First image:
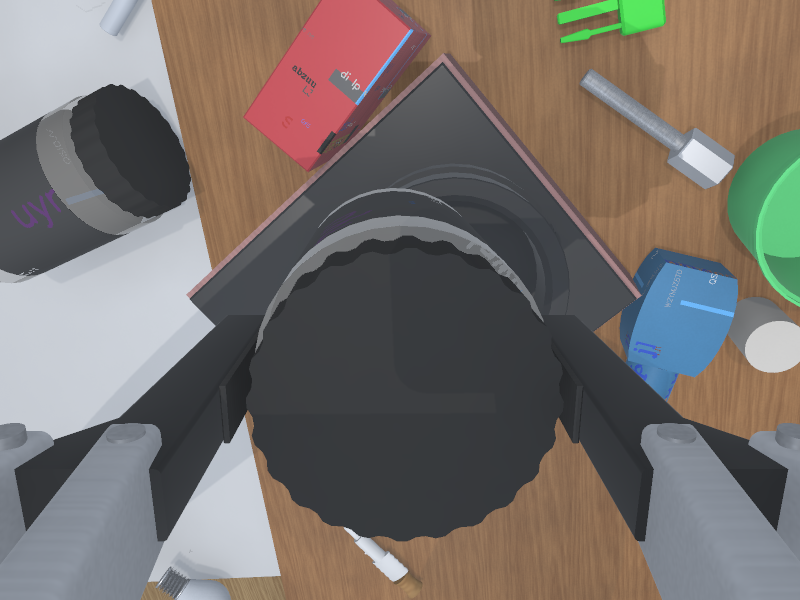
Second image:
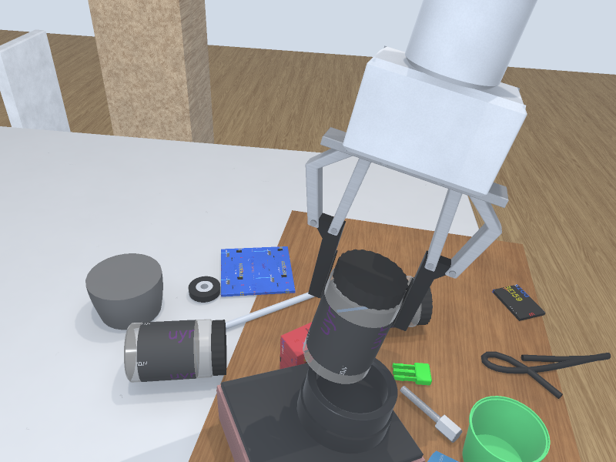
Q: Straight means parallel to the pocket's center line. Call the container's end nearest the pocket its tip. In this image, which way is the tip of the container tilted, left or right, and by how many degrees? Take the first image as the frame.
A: Left, 5 degrees

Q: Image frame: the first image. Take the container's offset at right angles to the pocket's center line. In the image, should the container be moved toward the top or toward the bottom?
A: Bottom

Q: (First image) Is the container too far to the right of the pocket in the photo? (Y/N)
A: N

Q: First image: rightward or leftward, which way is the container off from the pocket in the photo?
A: leftward
